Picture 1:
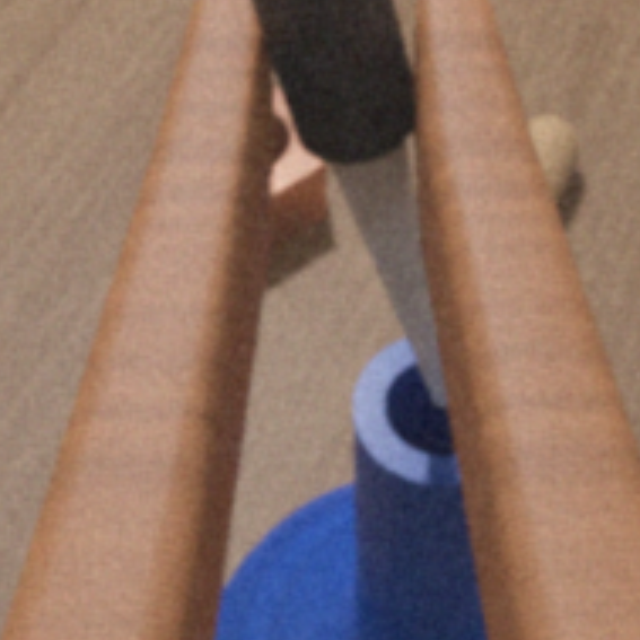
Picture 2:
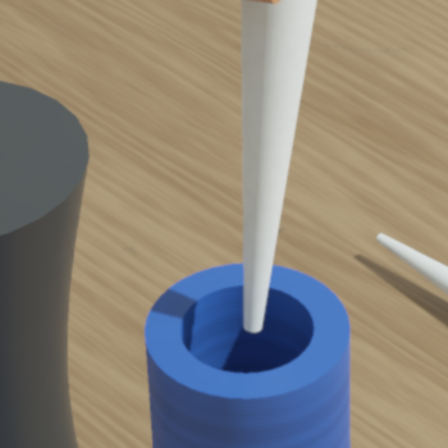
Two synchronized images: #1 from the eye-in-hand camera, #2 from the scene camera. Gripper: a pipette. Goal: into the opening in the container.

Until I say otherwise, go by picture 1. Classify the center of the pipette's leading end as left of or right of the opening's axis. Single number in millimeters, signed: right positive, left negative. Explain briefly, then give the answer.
Tip at (441, 399), opening at (441, 405)
Gap along the axis ≈ 0.3 mm
Pushed straight in, it lands at (441, 401)
Its miss has a component of 0.4 px left
Scale that way ≈ 9.57 px/mm
Offset = 0.4 / 9.57 = 0.0 mm
=> 0.0

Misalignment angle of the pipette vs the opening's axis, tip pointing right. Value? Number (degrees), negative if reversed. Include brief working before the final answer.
Tip at (441, 399)
50 mm back along its center line: (340, 59)
If it were straight, that would be at (458, 52)
The difference has a component of 117.2 px left
At about 11.74 px/mm, that's 117.2 / 11.74 = 10.0 mm
Its top leans asin(10.0 / 50) = 12° that way, so its tip points right
=> 12

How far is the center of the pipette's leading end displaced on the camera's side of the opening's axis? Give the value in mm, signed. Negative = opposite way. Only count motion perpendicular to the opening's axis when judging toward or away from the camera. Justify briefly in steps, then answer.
Picture 1: tip at (441, 399), opening at (441, 405)
Picture 2: tip at (252, 327), opening at (246, 328)
Let g be the gap along the axis, d the offset away from picture 1's camera, and s the offset to the right in picture 1
s ≈ 0.0 mm
In picture 1 it looks 0.7 mm out along the axis: 0.56 g + 0.83 d = 0.7
In picture 2 it looks 0.1 mm out along the axis: 0.75 g - 0.34 d - 0.56 s = 0.1
Solving: g = 0.4 mm, d = 0.6 mm
=> -0.6
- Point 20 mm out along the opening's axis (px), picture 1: (447, 284)
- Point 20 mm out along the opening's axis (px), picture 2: (240, 150)
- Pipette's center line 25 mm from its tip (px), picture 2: (272, 74)
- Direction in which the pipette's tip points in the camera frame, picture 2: [-0.04, 0.90, 0.43]
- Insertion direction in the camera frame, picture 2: [0.06, 0.81, 0.58]
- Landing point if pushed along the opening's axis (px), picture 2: (252, 330)
